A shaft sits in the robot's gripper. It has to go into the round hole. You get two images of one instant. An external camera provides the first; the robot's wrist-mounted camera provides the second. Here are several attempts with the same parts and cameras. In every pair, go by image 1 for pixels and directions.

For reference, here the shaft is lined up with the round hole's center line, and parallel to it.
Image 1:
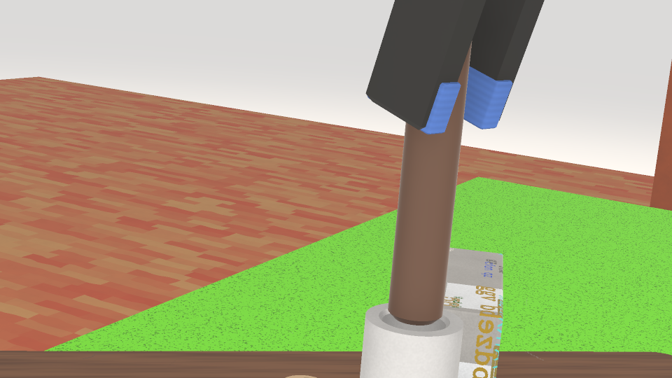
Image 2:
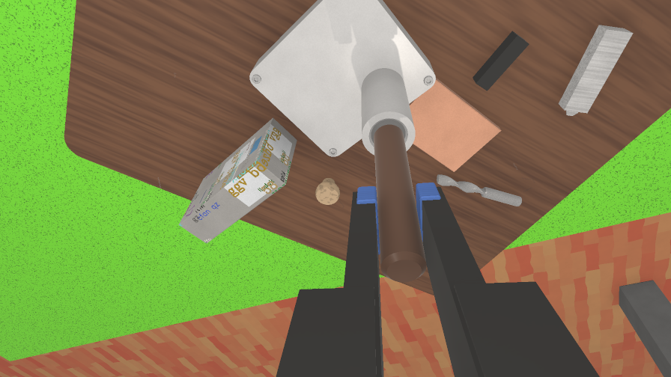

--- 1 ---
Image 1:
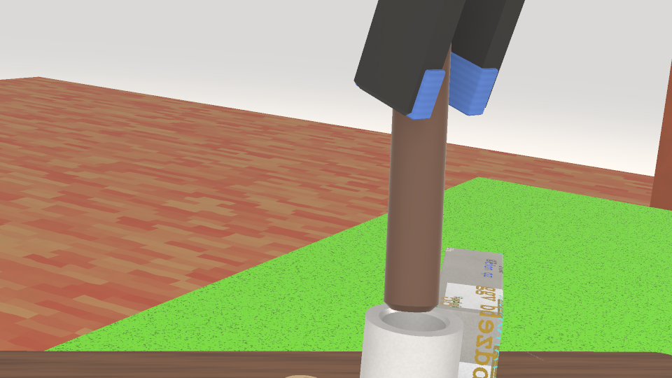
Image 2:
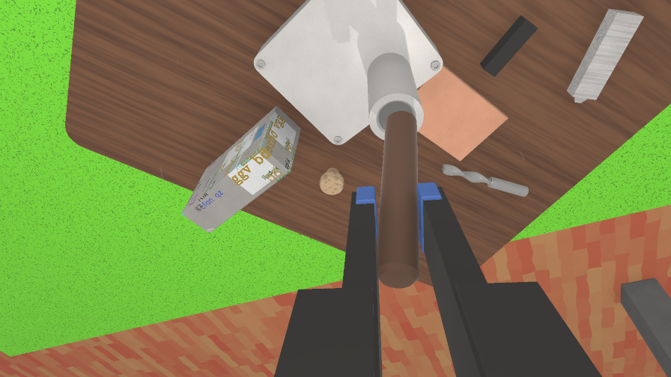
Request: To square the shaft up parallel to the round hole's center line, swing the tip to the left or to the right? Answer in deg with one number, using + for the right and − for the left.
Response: -3.0
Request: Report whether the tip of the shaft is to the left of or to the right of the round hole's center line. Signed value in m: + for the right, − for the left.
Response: -0.0013
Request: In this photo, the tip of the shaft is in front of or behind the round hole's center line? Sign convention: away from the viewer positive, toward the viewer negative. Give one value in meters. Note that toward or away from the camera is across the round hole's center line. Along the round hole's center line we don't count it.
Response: -0.0019
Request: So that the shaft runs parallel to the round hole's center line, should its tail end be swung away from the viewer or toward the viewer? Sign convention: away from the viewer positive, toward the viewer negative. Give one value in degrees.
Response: -9.8
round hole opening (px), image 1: (414, 318)
